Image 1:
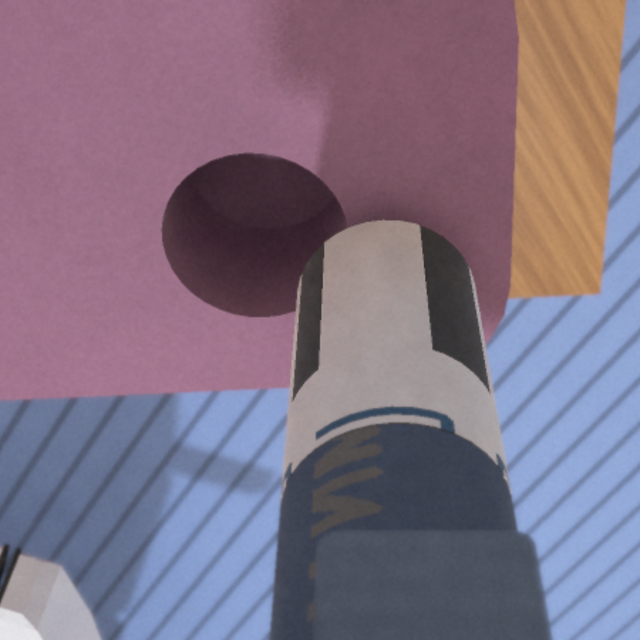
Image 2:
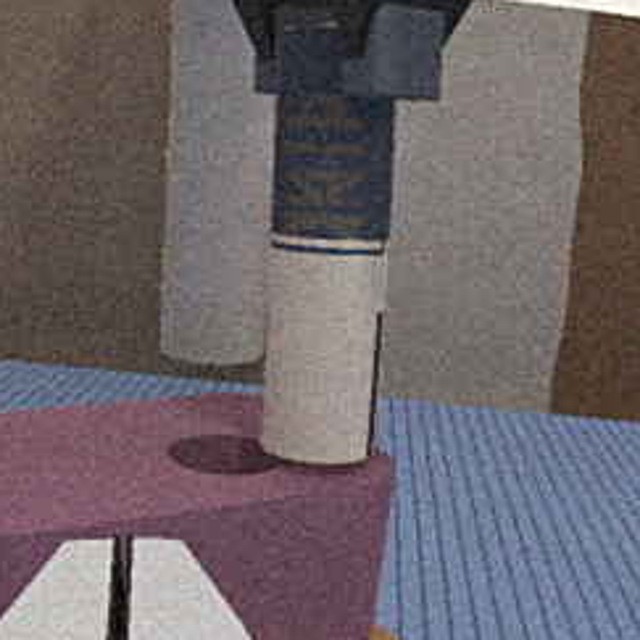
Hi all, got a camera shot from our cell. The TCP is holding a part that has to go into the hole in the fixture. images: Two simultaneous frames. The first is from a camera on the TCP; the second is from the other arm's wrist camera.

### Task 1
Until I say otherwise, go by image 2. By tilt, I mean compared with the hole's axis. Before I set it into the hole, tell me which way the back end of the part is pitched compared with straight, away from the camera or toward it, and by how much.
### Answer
Away from the camera by 2°
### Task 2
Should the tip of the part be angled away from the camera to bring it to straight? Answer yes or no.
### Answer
yes
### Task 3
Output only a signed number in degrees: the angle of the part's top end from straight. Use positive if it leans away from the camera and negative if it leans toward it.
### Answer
2
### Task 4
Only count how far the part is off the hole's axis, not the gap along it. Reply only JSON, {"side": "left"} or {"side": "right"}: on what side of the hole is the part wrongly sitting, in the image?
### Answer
{"side": "right"}
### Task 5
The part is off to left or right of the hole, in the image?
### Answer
Right
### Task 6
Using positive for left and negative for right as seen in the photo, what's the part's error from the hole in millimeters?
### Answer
-14.5 mm
